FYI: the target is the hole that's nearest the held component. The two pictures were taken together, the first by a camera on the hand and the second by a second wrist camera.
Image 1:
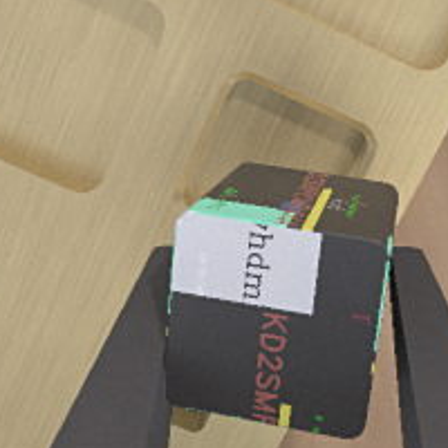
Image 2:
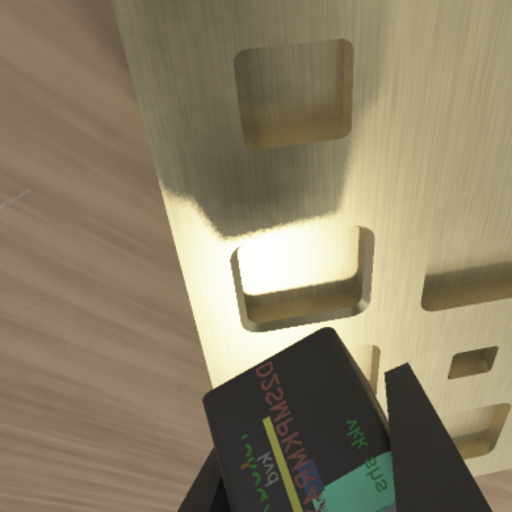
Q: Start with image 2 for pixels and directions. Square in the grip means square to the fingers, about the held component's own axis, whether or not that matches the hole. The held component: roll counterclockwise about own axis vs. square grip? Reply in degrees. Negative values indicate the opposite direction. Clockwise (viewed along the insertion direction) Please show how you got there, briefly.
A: Across its leading end, its midline runs from (229,423) to (351,354)
Square in the fingers, that would run from (233,425) to (348,351)
So it's rolled about 6° clockwise
Answer: -6
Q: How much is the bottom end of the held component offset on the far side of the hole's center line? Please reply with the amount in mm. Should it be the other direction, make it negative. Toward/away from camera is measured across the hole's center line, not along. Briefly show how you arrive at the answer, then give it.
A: Image 2: leading end at (290,388), hole at (305,283)
Image 1: leading end at (307,251), hole at (274,173)
Let g be the gap along the axis, d the offset away from image 2's camera, and s the offset to the right in image 2
s ≈ -8.2 mm
In image 2 it looks 20.4 mm out along the axis: 0.77 g + 0.63 d + 0.02 s = 20.4
In image 1 it looks 13.1 mm out along the axis: 0.29 g - 0.93 d - 0.24 s = 13.1
Solving: g = 29.1 mm, d = -2.9 mm
Answer: -2.9
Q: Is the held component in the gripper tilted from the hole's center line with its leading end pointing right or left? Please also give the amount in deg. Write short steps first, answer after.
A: Leading end at (290,388)
20 mm back along its center line: (327,480)
If it were straight, that would be at (308,486)
The difference has a component of 19.4 px right
At about 5.48 px/mm, that's 19.4 / 5.48 = 3.5 mm
Its rear end leans asin(3.5 / 20) = 10° that way, so its leading end points left
Answer: 10 degrees left
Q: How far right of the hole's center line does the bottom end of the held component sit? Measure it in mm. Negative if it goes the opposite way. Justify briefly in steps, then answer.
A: Leading end at (290,388), hole at (305,283)
Gap along the axis ≈ 29.1 mm
Pushed straight in, it lands at (271,282)
Its miss has a component of 33.1 px left
Scale that way ≈ 4.03 px/mm
Offset = 33.1 / 4.03 = 8.2 mm
Answer: -8.2
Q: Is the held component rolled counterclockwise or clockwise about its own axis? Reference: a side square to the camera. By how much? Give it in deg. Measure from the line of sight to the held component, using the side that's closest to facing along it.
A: 11 degrees counterclockwise
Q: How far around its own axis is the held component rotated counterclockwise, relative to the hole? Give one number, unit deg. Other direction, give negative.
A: 19
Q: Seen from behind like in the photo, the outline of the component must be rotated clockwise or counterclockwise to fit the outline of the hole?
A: clockwise
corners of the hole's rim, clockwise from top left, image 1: (236,75), (374,138), (309,264), (176,206)
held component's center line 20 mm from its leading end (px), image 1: (287,292)
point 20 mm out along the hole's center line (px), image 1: (271,203)
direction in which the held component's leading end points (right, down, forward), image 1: [0.17, -0.19, 0.97]
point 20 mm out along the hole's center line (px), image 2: (321,350)
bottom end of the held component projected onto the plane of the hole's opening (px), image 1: (305,198)
